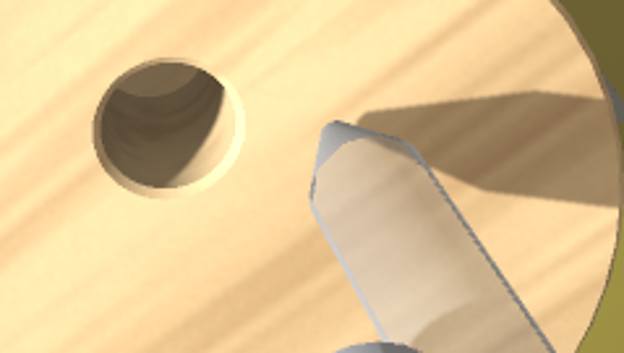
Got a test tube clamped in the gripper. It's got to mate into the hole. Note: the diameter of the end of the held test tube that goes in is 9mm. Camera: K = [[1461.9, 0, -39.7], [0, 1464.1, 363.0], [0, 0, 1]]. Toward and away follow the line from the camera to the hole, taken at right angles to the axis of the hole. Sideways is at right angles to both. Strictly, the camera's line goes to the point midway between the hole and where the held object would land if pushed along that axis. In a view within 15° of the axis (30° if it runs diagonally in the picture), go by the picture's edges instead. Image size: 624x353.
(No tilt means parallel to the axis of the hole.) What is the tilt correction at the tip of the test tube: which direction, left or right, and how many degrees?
Right, 5.6°
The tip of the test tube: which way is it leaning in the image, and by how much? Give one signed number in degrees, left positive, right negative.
5.6°
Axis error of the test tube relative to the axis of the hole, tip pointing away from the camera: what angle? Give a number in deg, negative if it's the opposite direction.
-10.9
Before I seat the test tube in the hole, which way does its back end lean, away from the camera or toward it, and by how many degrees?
Away from the camera, by 10.9 degrees.
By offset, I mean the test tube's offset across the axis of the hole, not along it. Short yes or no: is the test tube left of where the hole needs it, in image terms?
No
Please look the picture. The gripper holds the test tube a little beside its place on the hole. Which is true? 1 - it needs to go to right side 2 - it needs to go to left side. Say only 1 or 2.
2
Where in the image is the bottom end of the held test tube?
(334, 132)
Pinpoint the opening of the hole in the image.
(168, 130)
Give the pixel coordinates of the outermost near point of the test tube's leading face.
(331, 121)
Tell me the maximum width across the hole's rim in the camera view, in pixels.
137
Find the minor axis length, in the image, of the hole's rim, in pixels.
125
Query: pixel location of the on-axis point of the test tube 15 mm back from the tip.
(398, 237)
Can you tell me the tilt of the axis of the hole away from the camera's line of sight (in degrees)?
22.7
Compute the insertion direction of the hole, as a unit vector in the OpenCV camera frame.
[0.05, -0.52, 0.85]
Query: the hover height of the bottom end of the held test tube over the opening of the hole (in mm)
2.3
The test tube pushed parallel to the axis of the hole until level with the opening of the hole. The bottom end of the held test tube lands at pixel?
(329, 122)
